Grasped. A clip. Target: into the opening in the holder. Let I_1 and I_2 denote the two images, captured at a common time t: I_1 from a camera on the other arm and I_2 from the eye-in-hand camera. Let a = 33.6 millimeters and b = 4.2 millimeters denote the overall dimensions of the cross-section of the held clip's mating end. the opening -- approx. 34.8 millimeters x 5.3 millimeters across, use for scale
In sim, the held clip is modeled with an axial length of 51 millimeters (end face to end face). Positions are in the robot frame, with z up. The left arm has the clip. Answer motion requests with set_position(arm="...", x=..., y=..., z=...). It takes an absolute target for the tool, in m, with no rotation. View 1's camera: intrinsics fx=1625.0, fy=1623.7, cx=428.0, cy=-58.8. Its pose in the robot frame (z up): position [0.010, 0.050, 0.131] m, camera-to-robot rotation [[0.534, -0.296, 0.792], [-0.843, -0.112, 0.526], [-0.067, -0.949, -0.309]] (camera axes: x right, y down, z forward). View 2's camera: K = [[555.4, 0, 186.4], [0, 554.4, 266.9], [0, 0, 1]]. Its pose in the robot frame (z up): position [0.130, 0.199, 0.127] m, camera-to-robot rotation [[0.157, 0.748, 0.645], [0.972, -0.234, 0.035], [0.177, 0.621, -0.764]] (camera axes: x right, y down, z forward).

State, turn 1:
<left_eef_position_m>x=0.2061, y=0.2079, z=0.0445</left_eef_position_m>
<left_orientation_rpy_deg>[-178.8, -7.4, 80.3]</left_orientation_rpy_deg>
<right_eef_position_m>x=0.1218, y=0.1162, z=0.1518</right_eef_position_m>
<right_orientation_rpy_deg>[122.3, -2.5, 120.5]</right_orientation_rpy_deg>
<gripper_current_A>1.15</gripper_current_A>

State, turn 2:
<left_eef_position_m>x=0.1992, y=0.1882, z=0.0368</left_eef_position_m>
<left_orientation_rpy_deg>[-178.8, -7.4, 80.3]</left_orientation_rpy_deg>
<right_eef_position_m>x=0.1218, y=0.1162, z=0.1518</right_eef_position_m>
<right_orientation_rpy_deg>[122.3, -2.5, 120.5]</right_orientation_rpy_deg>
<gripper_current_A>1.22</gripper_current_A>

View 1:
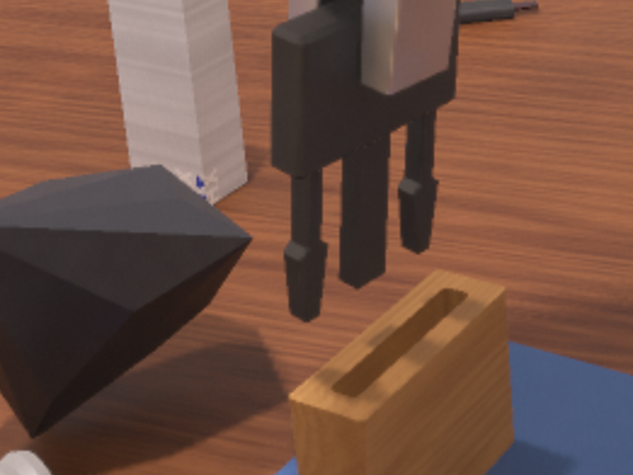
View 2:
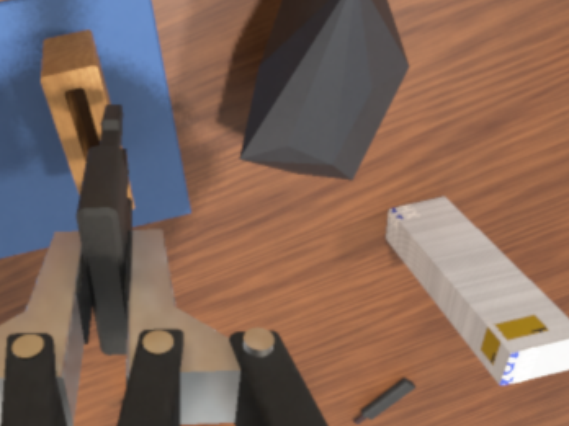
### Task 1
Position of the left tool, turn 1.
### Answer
x=0.2061, y=0.2079, z=0.0445
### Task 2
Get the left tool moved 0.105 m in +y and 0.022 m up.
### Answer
set_position(arm="left", x=0.1992, y=0.2932, z=0.0588)
